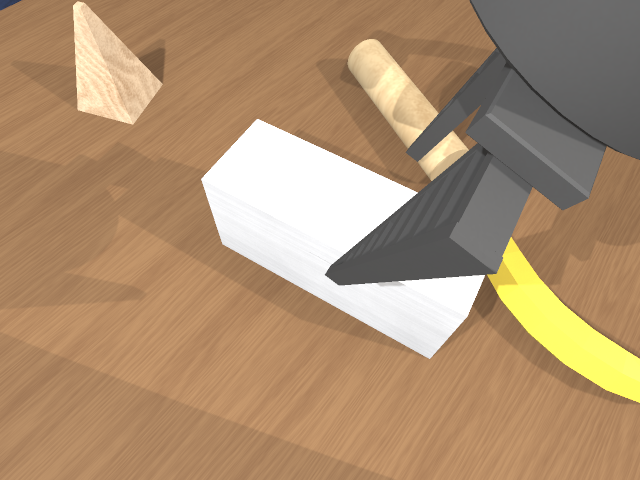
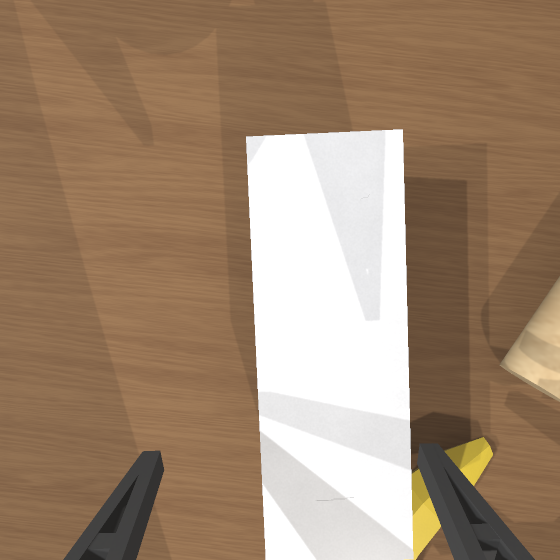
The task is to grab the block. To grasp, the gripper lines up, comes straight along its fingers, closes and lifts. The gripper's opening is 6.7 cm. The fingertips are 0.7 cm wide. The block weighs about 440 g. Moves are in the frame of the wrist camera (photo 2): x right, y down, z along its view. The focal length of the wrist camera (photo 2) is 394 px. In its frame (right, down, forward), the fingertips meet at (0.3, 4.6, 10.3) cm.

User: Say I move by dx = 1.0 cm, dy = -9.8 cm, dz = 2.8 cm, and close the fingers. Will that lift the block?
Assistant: No.
